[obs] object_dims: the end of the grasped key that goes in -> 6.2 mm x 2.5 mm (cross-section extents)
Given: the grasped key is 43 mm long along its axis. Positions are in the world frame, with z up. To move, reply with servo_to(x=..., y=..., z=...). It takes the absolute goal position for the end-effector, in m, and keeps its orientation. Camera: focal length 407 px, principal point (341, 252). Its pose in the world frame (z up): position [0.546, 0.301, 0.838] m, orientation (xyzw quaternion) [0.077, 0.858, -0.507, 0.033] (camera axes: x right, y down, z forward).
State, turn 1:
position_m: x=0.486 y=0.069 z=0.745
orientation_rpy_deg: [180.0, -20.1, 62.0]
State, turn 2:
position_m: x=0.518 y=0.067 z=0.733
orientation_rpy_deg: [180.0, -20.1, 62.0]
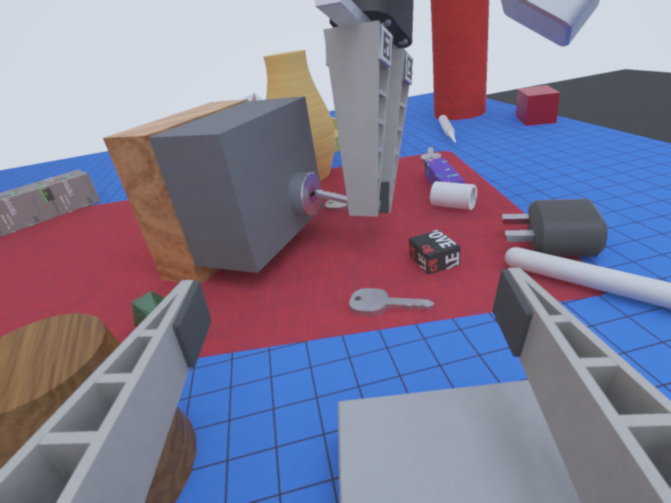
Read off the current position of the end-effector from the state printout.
x=0.518 y=0.067 z=0.733
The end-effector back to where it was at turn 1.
servo_to(x=0.486, y=0.069, z=0.745)
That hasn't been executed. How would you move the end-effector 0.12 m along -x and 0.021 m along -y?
servo_to(x=0.398, y=0.046, z=0.733)
